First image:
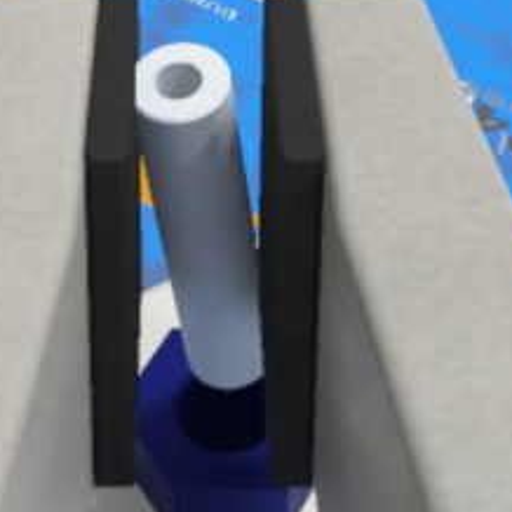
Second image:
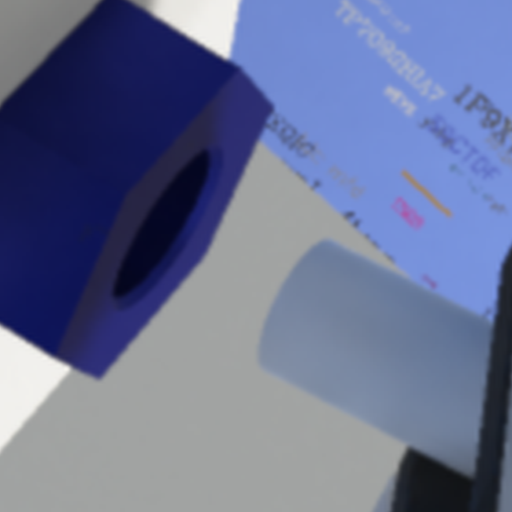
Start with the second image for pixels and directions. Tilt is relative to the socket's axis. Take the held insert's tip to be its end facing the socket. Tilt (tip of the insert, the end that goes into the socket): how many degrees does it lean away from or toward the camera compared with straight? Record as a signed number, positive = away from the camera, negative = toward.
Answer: 6.9°

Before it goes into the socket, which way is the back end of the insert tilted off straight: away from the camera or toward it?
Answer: The back end is tilted 6.9° toward the camera.

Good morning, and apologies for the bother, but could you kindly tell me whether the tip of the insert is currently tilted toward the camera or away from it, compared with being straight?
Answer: Away

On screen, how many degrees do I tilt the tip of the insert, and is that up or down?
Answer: 4.3°, up
